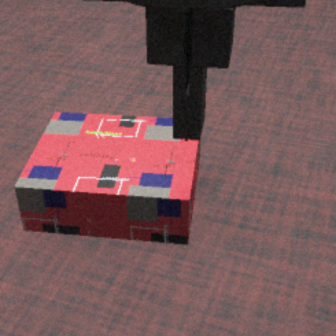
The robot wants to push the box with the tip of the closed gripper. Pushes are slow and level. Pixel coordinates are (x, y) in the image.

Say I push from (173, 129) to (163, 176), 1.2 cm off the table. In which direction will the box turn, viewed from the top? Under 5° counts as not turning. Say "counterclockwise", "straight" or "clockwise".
clockwise

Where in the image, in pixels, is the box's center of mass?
(116, 173)

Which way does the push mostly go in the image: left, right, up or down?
down
